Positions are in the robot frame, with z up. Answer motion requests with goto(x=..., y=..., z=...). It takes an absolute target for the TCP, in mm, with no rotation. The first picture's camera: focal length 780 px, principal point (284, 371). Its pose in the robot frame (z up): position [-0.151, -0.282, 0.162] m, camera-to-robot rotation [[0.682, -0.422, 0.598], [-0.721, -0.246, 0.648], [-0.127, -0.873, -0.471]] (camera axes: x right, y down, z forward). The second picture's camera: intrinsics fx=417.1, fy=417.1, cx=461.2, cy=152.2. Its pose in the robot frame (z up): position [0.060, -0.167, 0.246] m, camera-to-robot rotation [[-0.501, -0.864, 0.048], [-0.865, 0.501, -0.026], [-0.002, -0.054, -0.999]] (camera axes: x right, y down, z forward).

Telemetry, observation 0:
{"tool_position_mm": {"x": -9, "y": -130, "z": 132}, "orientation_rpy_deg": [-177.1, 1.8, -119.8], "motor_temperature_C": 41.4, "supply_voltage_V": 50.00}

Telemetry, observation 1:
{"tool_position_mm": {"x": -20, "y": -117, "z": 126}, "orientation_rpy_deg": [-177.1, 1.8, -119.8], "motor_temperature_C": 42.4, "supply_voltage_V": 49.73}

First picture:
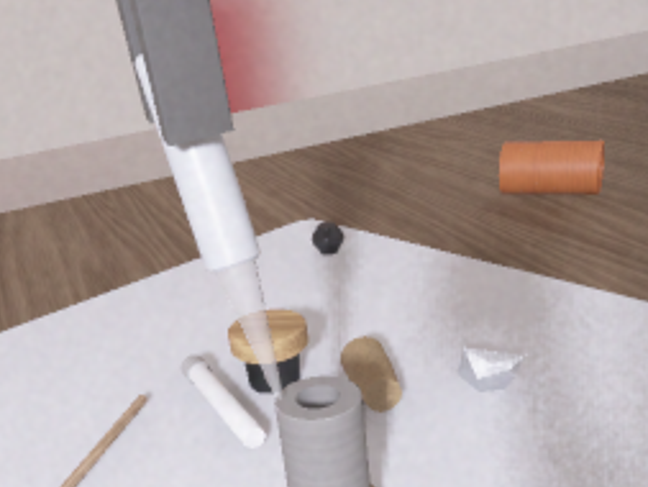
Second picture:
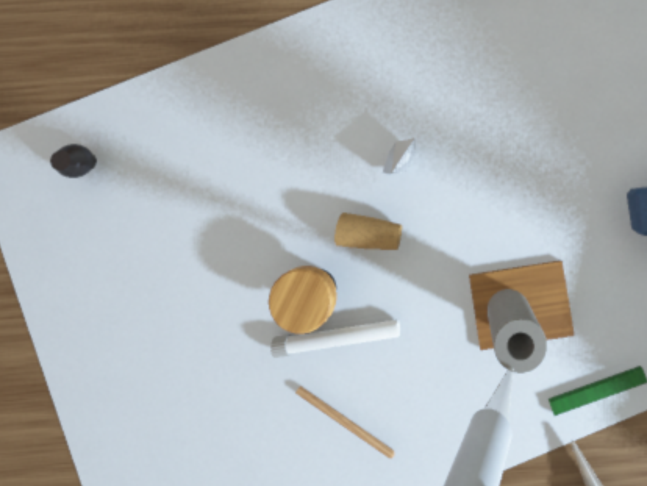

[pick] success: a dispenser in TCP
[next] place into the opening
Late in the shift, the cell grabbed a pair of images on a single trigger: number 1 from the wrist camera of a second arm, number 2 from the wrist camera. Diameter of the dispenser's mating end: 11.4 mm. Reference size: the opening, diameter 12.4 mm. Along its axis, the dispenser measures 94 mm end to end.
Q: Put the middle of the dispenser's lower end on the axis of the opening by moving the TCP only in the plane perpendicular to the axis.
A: goto(x=-14, y=-126, z=126)
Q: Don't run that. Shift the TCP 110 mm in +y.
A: goto(x=-20, y=-7, z=126)
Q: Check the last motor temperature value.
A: 42.4 C
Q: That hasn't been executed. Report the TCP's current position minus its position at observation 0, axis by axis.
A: {"x": -11, "y": 13, "z": -6}
